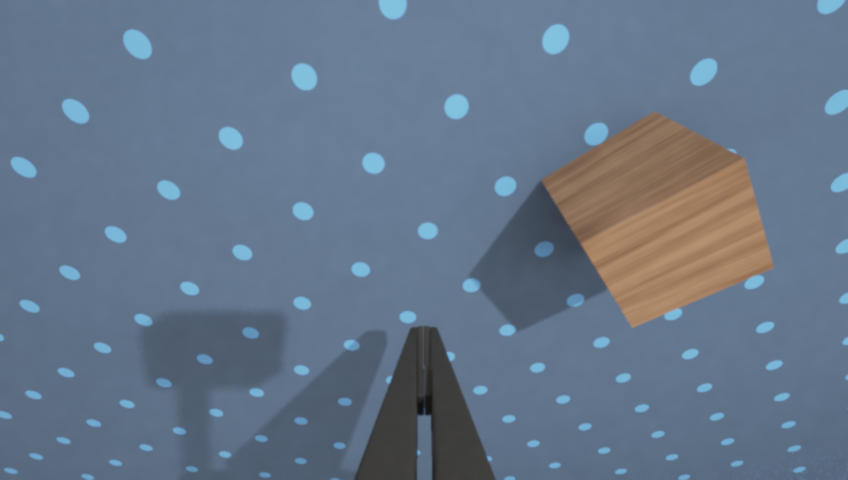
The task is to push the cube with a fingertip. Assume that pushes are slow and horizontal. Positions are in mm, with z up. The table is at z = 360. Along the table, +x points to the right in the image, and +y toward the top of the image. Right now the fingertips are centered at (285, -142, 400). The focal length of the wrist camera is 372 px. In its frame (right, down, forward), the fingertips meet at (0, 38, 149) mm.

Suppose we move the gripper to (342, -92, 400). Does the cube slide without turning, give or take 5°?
No

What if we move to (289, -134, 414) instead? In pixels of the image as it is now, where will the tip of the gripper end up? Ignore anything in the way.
(434, 350)

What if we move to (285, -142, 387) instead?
(423, 312)
